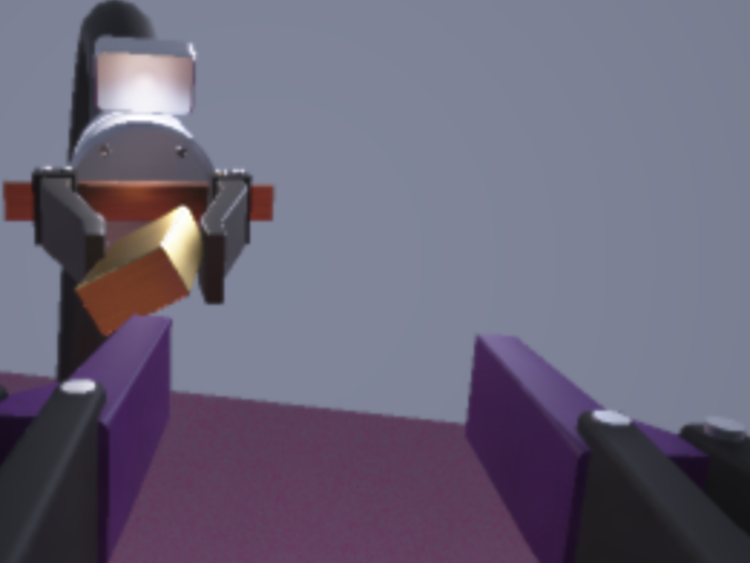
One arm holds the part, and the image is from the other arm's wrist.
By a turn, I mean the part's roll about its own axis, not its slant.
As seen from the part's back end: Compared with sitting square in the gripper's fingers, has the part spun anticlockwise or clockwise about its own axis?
clockwise
